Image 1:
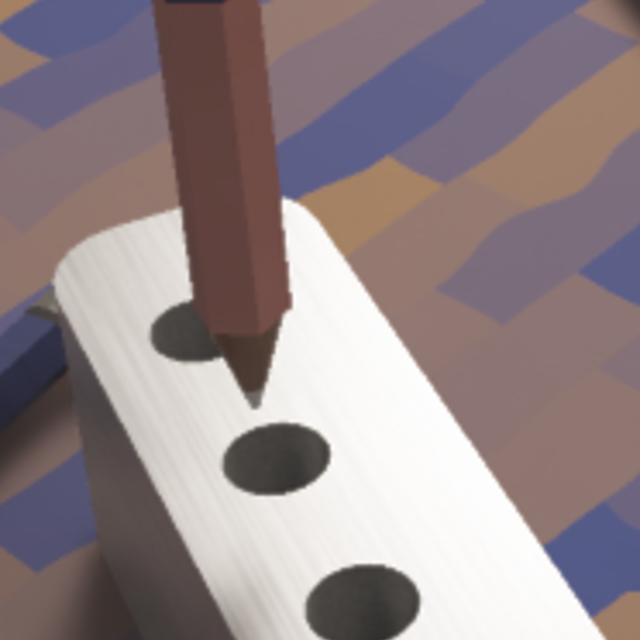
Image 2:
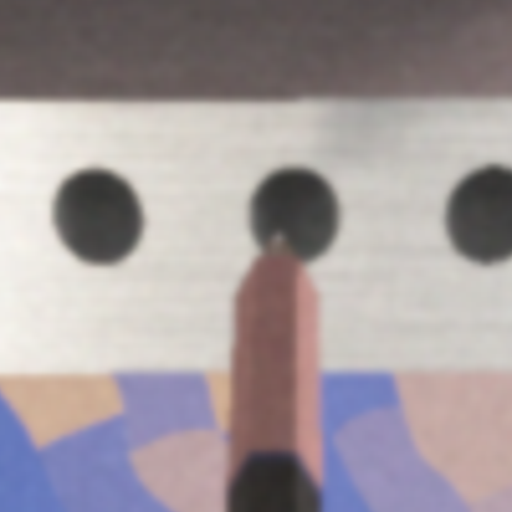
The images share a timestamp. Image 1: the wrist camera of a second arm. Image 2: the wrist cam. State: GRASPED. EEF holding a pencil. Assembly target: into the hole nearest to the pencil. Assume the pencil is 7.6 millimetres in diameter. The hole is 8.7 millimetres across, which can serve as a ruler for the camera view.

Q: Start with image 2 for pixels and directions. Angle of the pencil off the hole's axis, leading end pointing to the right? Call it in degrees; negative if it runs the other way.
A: 0

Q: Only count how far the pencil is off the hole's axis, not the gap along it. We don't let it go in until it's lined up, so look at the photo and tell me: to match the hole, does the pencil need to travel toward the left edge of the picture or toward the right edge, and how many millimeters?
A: Toward the right edge, 1.5 mm

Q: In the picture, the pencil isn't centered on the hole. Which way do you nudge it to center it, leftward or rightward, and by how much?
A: Rightward, 1.5 mm

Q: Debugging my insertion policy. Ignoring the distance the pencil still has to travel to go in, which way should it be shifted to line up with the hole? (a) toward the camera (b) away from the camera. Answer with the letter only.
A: b

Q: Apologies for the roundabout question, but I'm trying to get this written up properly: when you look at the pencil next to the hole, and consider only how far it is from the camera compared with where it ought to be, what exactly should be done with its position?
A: Move it farther from the camera
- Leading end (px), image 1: [255, 406]
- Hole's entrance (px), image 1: [276, 458]
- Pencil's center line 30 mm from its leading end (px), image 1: [216, 87]
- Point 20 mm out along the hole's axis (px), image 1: [253, 260]
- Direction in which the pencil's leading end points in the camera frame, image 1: [-0.01, 0.83, 0.55]
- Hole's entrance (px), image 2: [294, 216]
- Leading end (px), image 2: [277, 238]
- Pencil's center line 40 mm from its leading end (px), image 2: [273, 496]
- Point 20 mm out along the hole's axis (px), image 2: [293, 332]
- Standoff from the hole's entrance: 7.2 mm
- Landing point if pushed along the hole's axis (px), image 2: [278, 198]
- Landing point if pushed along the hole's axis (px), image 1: [263, 476]

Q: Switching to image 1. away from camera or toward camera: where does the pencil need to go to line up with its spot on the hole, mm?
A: away from camera, 1.8 mm

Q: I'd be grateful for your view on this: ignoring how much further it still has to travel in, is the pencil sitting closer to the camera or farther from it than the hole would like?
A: closer
